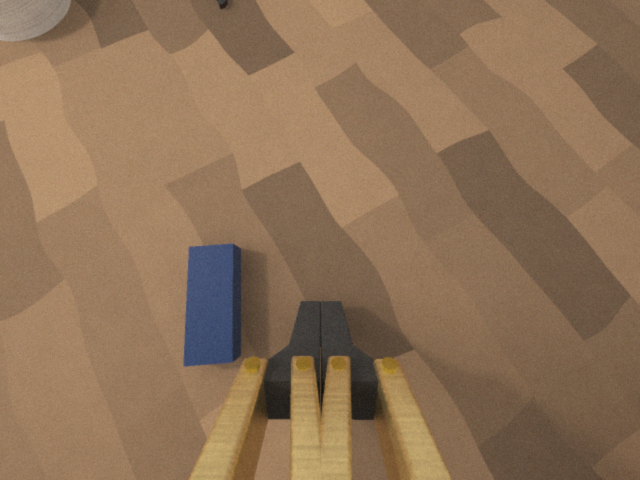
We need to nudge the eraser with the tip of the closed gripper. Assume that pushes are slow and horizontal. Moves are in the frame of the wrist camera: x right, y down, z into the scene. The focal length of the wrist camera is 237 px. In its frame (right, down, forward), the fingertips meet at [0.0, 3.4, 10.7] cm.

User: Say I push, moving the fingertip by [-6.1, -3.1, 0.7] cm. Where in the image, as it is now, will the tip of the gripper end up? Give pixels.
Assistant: [195, 246]

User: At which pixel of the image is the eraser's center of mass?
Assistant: [214, 301]

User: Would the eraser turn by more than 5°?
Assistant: Yes.
